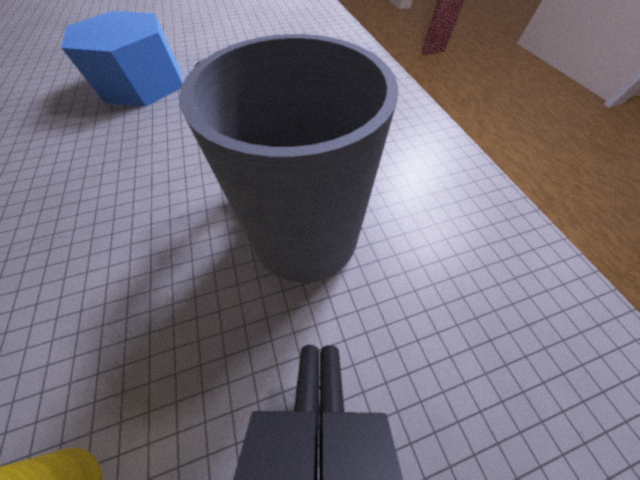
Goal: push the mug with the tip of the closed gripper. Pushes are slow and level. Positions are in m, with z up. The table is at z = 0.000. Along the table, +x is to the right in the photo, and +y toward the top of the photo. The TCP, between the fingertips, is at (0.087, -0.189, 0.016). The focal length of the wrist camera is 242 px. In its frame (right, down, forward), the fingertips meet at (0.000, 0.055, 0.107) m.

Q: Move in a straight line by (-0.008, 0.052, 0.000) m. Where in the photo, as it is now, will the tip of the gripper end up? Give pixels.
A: (304, 257)

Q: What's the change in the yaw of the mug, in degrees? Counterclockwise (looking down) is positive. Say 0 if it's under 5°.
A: 0
